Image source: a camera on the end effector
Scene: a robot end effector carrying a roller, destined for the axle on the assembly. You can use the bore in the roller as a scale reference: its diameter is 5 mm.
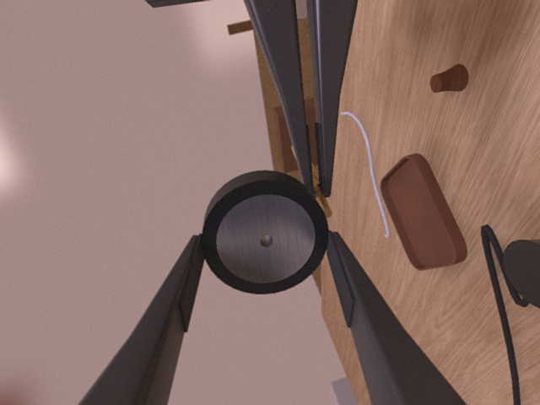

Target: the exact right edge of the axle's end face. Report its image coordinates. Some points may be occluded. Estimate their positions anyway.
(332, 212)

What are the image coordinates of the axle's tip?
(326, 213)

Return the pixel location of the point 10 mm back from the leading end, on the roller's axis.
(265, 236)

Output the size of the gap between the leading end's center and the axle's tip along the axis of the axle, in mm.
9 mm

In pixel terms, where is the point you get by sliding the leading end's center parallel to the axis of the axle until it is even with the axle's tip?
(262, 215)

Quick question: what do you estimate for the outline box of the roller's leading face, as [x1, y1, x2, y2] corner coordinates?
[204, 169, 319, 275]

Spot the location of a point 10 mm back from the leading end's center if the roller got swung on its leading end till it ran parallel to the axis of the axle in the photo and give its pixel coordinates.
(263, 238)

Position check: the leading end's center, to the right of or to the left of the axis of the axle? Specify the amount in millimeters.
Left, 28 mm

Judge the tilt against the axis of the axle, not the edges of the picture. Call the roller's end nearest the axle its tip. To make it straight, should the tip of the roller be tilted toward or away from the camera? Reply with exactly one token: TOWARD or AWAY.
TOWARD

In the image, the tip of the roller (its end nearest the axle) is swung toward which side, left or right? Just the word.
left

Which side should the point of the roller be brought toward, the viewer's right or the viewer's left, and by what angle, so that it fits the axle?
The viewer's right, 5°

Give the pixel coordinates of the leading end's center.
(263, 225)
